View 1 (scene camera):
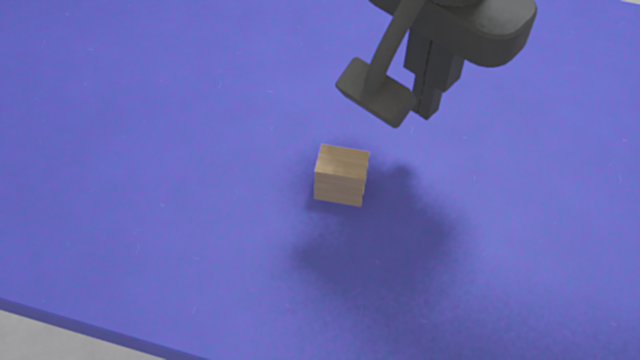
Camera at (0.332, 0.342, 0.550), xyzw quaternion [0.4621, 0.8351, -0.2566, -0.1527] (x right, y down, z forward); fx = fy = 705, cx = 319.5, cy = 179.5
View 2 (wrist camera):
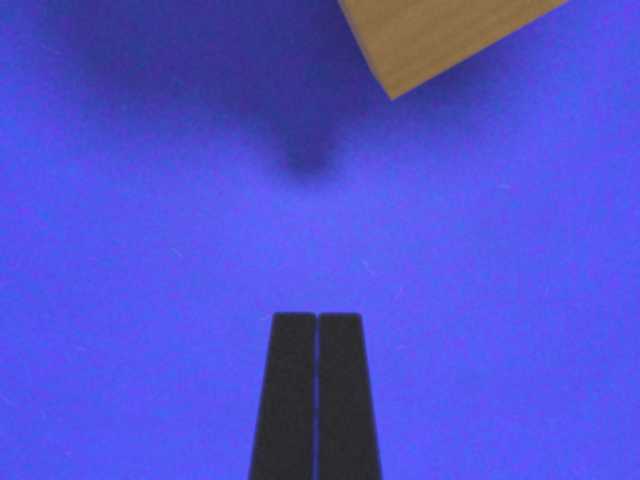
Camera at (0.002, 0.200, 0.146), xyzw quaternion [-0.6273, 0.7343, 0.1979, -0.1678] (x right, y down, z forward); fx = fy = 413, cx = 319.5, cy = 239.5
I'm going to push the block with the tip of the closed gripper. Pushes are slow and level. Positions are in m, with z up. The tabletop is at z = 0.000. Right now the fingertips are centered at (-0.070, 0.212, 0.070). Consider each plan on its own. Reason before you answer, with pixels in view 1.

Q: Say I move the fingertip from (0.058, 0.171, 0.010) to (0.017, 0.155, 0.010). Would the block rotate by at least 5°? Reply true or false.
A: Center of mass: (341, 175)
Path: (307, 226) to (317, 186)
Looking along the push, its line passes 0.020 m left of the center of mass.
Pushing on the left turns it clockwise.
Answer: true

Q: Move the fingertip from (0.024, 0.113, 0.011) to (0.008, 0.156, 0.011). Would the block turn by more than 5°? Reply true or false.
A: Center of mass: (341, 175)
Path: (274, 171) to (322, 180)
Looking along the push, its line passes 0.001 m right of the center of mass.
That leaves almost no lever to turn it.
Answer: false
